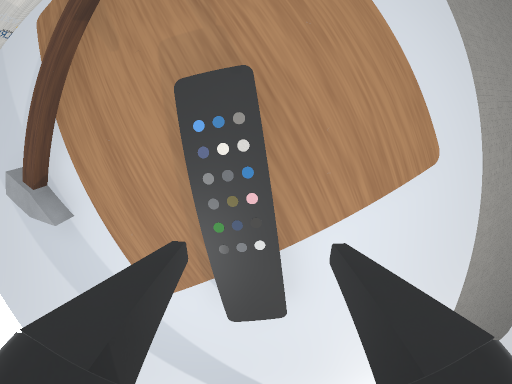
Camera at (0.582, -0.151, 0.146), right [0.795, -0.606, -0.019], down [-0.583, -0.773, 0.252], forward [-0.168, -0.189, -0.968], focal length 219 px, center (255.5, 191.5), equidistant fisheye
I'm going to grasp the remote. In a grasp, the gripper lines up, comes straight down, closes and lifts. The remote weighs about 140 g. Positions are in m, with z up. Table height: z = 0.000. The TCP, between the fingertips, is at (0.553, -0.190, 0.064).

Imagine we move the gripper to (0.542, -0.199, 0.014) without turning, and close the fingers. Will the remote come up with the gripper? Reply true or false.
false
